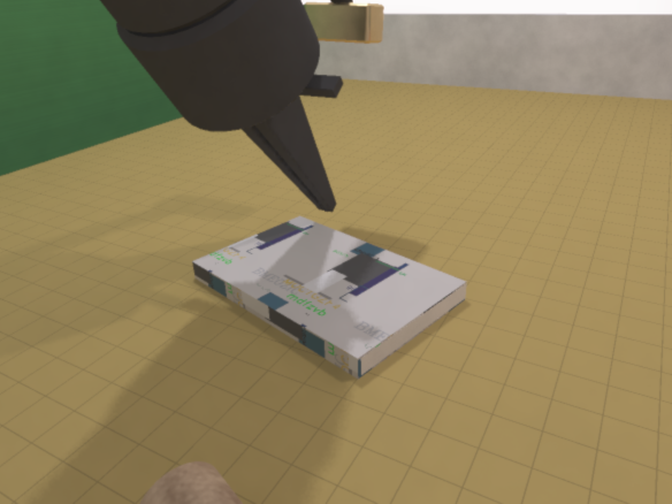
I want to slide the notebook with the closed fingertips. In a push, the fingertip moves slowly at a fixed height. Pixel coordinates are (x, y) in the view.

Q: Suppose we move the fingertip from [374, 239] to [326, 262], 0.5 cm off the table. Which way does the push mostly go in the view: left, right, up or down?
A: left

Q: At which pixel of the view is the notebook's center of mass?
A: [322, 279]

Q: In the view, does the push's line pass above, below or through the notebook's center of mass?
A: Above it

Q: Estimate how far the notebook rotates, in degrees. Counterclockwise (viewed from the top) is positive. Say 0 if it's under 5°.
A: 16
